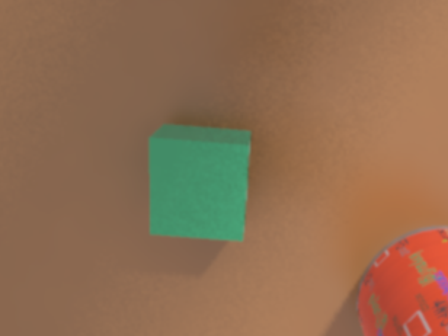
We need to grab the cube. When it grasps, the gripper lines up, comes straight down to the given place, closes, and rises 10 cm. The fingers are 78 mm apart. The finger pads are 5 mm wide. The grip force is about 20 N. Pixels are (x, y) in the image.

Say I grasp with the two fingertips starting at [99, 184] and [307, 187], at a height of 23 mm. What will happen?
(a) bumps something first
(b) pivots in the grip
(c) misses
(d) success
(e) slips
d
